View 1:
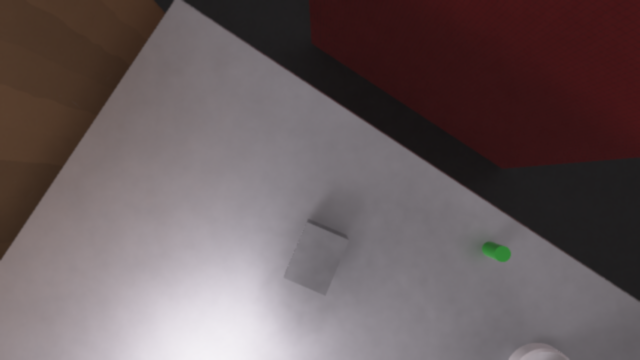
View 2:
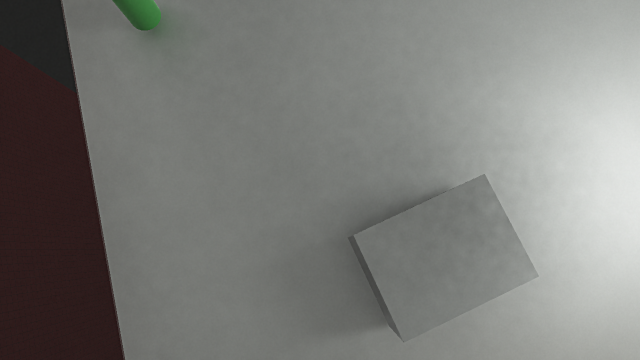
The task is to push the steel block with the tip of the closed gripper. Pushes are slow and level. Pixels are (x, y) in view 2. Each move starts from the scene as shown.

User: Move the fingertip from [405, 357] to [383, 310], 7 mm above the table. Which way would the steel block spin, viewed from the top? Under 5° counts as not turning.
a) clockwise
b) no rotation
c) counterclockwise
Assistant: a

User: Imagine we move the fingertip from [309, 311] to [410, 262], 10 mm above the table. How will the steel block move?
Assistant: It slides along with almost no turn.

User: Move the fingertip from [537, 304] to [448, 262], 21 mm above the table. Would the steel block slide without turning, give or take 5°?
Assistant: No.

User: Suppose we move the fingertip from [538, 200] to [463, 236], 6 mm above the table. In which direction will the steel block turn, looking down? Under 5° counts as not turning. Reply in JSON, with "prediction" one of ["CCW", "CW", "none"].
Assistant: {"prediction": "none"}

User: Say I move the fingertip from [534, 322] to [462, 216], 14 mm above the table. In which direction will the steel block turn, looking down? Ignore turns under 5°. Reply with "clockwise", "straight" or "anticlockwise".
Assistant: anticlockwise

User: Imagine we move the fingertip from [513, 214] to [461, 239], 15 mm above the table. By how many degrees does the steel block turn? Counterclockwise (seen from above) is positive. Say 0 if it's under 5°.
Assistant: 0

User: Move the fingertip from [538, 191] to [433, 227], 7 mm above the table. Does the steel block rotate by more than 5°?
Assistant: Yes.

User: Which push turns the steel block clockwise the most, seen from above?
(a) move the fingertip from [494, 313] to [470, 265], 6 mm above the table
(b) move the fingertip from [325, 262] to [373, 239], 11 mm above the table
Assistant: (b)
